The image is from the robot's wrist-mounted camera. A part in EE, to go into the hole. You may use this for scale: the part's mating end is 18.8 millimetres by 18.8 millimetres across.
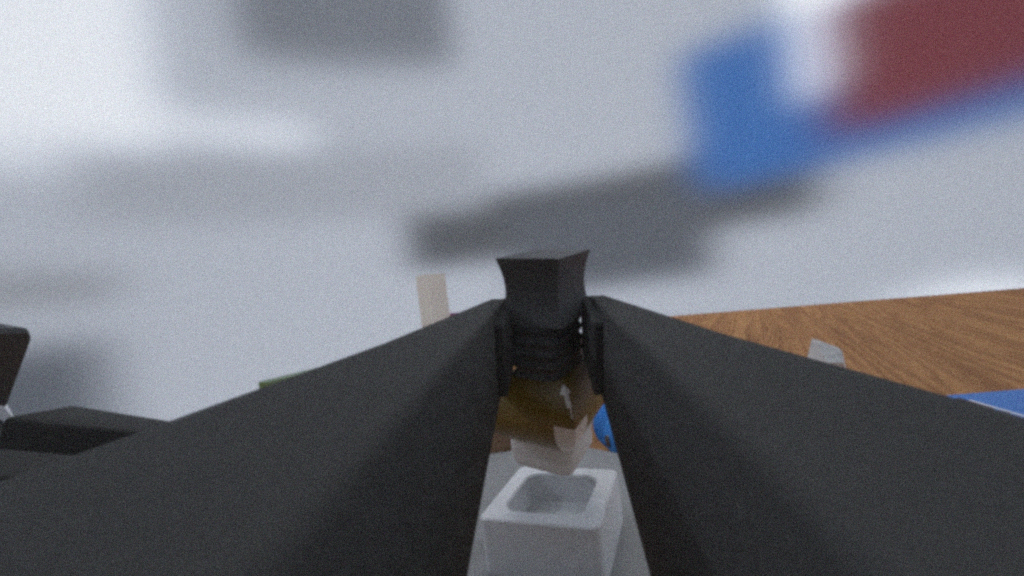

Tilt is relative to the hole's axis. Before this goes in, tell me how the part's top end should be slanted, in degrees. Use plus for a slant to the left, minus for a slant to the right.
+5°

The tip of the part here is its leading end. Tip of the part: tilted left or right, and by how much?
Left by 5°

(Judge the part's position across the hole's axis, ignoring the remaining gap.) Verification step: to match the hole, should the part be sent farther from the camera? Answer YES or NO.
NO

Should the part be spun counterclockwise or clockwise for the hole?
Counterclockwise

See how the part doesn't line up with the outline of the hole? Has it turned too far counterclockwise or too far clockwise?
clockwise

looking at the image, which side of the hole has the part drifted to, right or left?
right

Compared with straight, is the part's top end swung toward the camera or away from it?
The top end is swung toward the camera.

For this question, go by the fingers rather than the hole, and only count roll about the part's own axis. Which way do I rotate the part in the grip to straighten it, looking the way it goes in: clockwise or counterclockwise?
counterclockwise

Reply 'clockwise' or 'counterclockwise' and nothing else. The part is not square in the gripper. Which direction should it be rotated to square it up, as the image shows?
counterclockwise
